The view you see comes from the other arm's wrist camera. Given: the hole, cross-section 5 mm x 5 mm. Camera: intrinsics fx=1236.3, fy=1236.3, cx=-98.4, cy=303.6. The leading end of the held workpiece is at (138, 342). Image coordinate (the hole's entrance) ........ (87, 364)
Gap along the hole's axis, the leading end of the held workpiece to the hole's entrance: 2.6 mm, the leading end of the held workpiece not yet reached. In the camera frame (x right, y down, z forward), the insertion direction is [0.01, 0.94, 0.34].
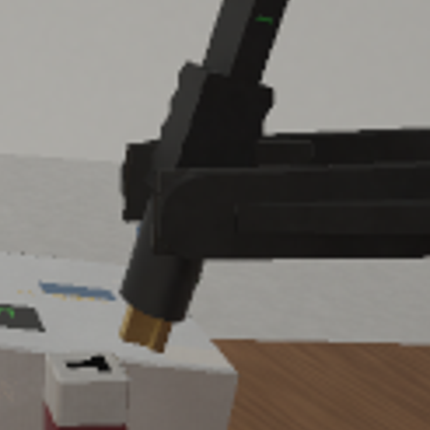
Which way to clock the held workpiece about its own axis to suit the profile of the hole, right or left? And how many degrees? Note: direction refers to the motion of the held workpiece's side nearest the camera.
Hard to tell from this view: somewhere between 35° left and 5° right. A closer look or another angle would help.
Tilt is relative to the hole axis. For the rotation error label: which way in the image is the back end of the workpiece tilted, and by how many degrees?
Right, 14°
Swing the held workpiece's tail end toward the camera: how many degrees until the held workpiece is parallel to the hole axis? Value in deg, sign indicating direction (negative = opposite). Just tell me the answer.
4
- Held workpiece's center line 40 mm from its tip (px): (252, 6)
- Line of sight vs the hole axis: 67°
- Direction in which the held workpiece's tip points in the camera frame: [-0.25, 0.92, 0.30]
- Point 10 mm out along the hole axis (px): (91, 284)
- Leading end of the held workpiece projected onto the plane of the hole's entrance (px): (137, 362)
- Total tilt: 15°
